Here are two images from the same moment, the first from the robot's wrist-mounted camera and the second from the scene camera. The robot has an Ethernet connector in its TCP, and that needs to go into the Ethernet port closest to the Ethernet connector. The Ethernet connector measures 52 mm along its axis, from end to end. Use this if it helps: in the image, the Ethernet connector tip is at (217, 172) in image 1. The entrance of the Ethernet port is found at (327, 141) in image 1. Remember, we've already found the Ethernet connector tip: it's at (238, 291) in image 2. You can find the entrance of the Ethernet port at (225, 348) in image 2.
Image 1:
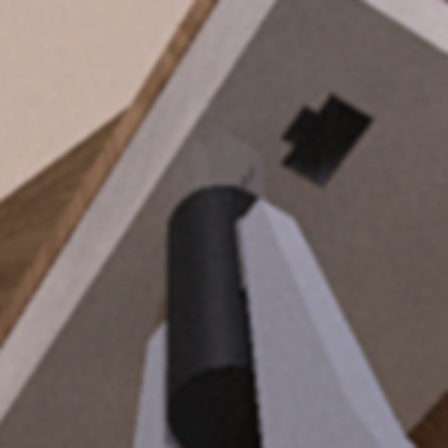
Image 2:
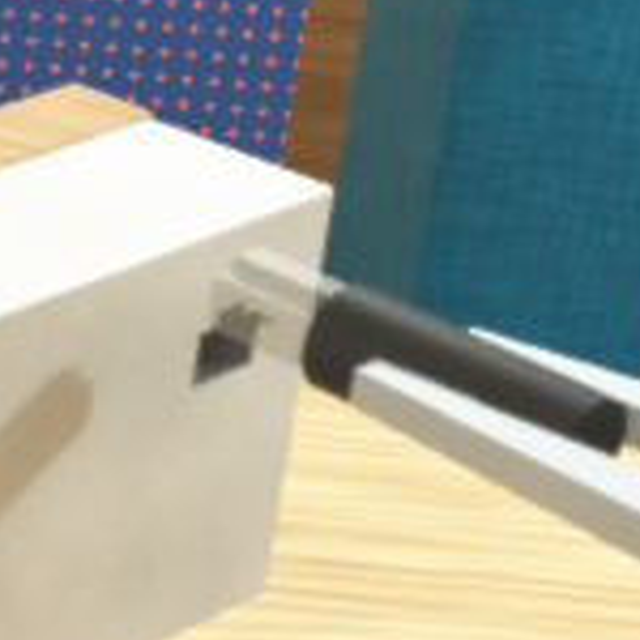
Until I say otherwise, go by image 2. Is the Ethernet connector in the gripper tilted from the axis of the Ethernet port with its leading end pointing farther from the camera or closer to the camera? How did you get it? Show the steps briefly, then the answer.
Leading end at (238, 291)
30 mm back along its center line: (435, 380)
If it were straight, that would be at (442, 373)
The difference has a component of 3.3 px closer to the camera
At about 3.93 px/mm, that's 3.3 / 3.93 = 0.8 mm
Its tail end leans asin(0.8 / 30) = 2° that way, so its leading end points farther from the camera
Answer: farther
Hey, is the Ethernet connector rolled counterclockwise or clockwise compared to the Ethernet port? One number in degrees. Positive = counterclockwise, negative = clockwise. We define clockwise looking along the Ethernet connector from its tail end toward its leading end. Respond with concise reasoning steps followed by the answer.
Across its leading end, its midline runs from (232, 323) to (245, 258)
Matched to the Ethernet port, that would run from (232, 323) to (244, 258)
So it's rolled about 2° clockwise
Answer: -2
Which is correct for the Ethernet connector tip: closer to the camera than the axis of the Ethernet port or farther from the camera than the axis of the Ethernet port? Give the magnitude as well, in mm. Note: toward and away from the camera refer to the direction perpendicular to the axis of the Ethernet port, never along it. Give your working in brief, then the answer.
Image 2: leading end at (238, 291), Ethernet port at (225, 348)
Image 1: leading end at (217, 172), Ethernet port at (327, 141)
Let g be the gap along the axis, d the offset away from image 2's camera, and s the offset downward in image 2
s ≈ -7.2 mm
In image 2 it looks -1.3 mm out along the axis: 0.86 g + 0.5 d = -1.3
In image 1 it looks -15.5 mm across the axis (right is positive): 0.96 d + 0.27 s = -15.5
Solving: g = 6.7 mm, d = -14.1 mm
Answer: closer, 14.1 mm
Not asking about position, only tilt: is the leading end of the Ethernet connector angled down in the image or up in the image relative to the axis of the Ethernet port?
up
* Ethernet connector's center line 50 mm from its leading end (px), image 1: (230, 403)
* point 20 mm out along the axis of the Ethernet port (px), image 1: (343, 208)
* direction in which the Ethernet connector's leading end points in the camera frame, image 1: [0.01, -0.63, 0.78]
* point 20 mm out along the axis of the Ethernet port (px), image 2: (354, 401)
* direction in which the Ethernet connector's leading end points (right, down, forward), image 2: [-0.66, -0.40, 0.64]
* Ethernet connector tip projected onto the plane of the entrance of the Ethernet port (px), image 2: (195, 273)
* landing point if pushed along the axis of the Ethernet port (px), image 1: (215, 151)
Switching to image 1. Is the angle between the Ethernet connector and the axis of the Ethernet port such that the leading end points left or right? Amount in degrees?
right, 1°
